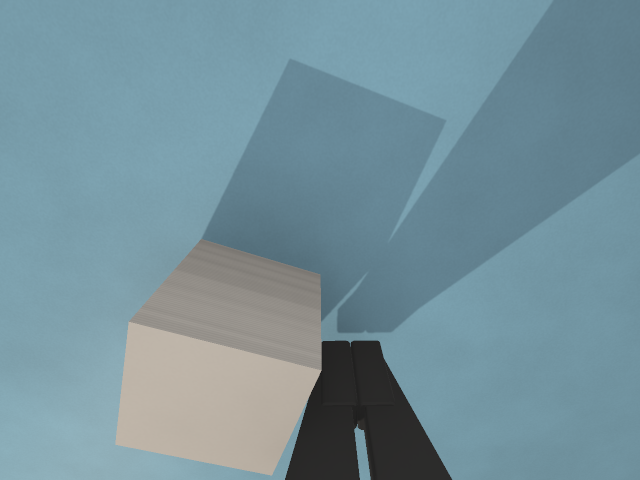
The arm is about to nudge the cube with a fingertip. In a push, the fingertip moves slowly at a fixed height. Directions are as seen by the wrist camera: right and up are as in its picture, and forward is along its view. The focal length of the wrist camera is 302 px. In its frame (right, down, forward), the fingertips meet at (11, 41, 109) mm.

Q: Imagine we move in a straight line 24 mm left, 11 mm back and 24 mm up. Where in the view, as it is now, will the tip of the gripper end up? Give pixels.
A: (277, 290)

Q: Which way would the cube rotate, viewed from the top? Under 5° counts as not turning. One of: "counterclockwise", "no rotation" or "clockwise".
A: counterclockwise
